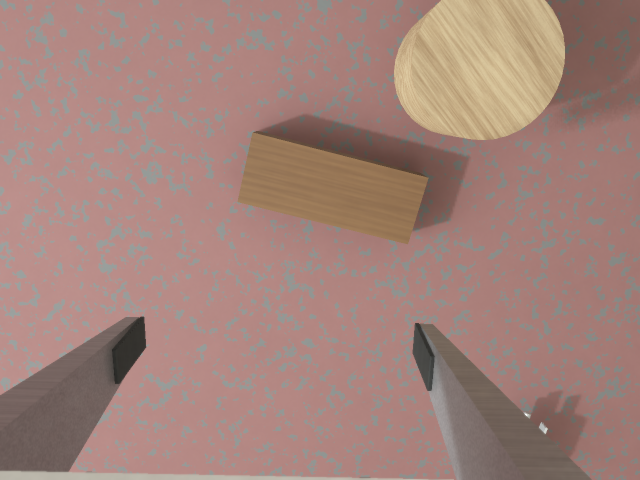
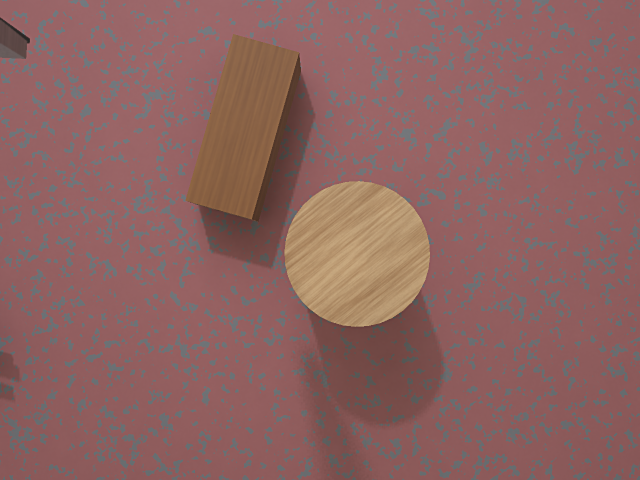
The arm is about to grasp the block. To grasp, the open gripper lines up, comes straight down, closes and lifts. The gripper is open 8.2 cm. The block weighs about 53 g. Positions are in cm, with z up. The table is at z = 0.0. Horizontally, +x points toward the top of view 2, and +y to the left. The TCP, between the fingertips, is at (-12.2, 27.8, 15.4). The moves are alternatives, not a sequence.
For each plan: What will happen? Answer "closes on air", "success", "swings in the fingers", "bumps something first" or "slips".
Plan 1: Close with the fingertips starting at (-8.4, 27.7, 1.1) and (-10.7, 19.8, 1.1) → success
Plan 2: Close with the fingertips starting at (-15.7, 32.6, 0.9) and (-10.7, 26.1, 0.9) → bumps something first
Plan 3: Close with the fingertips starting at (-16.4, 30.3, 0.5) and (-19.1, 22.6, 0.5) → bumps something first
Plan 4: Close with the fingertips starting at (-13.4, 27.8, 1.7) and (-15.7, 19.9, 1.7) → success
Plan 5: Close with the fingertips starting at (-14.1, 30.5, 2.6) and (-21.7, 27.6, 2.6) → closes on air
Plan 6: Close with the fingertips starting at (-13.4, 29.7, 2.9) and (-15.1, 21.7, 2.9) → closes on air
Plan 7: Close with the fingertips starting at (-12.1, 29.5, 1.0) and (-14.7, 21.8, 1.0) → success
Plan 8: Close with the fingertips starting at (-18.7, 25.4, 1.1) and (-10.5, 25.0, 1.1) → bumps something first
